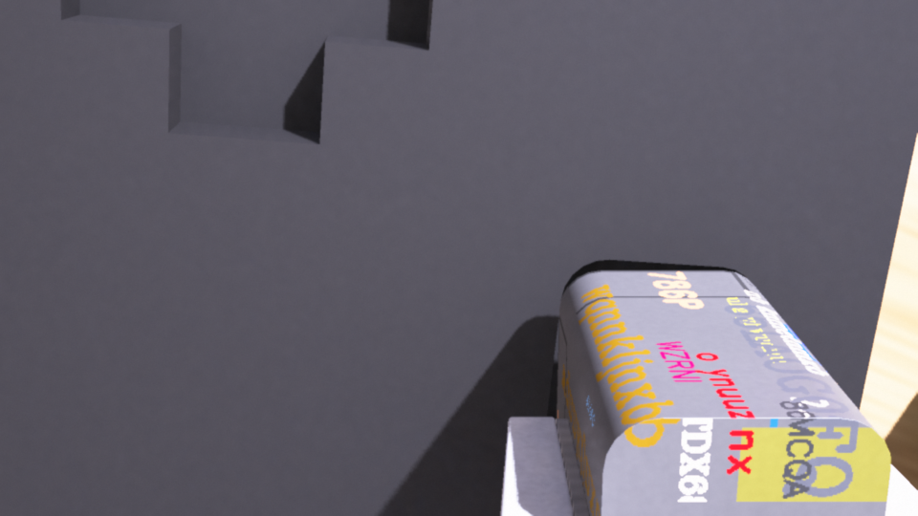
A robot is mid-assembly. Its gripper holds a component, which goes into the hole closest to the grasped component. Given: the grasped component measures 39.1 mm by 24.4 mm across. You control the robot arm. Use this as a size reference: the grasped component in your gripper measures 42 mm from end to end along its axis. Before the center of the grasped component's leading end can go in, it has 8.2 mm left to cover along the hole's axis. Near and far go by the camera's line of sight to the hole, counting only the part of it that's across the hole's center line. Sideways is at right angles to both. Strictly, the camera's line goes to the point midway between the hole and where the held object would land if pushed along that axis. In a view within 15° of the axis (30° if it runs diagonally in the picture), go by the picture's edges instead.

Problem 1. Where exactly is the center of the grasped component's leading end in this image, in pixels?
[653, 419]

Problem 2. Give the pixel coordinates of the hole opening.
[644, 409]

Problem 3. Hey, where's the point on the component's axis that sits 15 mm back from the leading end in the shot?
[676, 476]

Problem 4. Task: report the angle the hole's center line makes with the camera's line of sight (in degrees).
28.1

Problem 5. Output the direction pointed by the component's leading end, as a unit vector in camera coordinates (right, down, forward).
[0.00, -0.28, 0.96]

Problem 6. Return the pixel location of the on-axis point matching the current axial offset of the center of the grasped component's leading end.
[659, 436]

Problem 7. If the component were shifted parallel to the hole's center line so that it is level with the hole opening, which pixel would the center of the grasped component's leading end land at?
[639, 393]

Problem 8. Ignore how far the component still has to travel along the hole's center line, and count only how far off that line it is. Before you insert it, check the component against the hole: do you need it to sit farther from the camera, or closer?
Farther

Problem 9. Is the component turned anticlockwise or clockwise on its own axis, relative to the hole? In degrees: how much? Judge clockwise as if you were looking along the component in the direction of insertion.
5.1 degrees anticlockwise

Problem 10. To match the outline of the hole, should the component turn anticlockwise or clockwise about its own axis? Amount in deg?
5.1 degrees clockwise

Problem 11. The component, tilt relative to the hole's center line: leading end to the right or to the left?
Right

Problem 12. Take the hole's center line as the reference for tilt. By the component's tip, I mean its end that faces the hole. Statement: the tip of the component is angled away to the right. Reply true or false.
true

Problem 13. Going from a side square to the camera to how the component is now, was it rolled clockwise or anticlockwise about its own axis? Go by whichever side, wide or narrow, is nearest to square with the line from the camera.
Clockwise

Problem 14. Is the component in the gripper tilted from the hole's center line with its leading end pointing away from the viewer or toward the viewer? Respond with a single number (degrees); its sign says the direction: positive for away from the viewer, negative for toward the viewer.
+2.2
